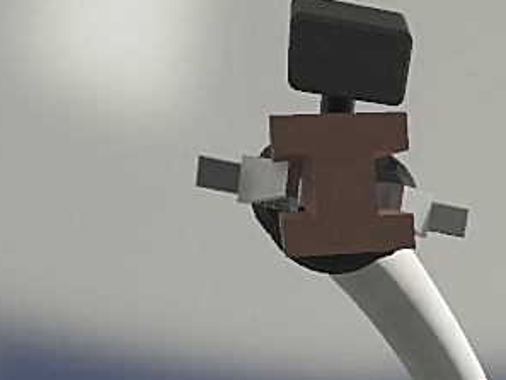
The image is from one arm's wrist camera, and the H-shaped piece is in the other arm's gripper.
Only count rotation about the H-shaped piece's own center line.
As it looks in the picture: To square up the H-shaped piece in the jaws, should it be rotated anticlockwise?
no
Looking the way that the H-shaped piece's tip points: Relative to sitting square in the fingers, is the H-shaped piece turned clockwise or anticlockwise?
clockwise
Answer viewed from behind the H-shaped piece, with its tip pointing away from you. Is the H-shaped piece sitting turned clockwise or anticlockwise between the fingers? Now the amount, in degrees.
14 deg clockwise
